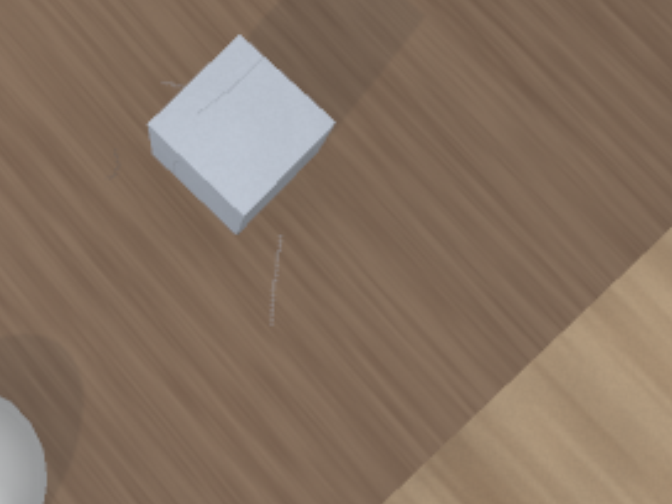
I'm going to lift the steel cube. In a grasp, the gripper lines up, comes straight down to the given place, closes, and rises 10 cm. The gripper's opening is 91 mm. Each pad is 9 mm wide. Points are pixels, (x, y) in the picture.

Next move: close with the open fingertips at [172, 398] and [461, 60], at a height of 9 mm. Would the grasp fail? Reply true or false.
true
